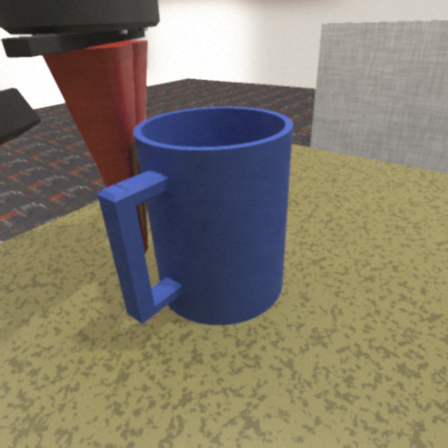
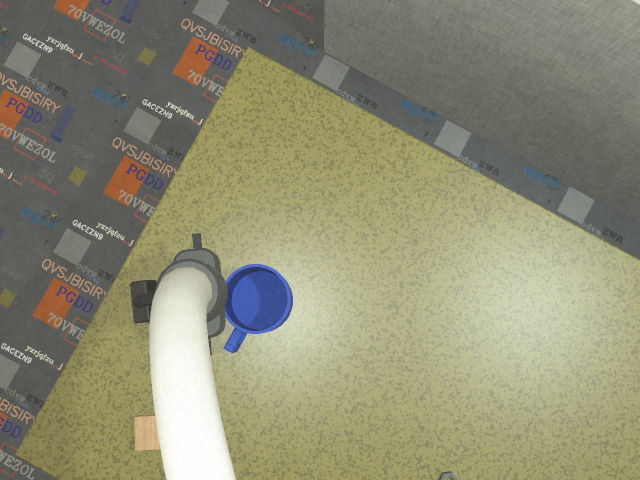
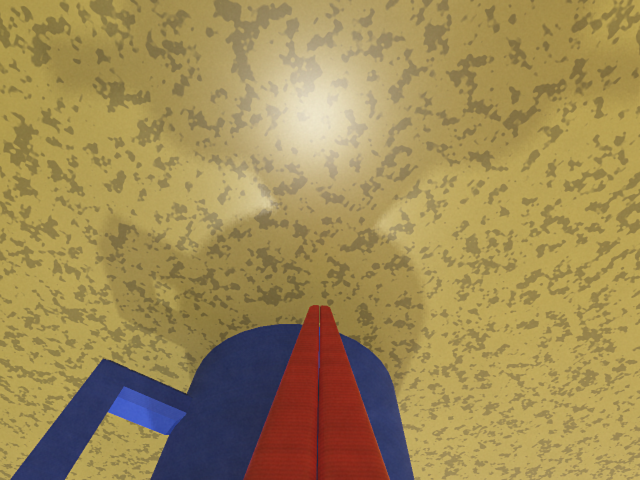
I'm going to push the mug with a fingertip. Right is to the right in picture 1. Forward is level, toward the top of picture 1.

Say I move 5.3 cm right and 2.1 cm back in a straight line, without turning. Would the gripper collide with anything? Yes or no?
Yes
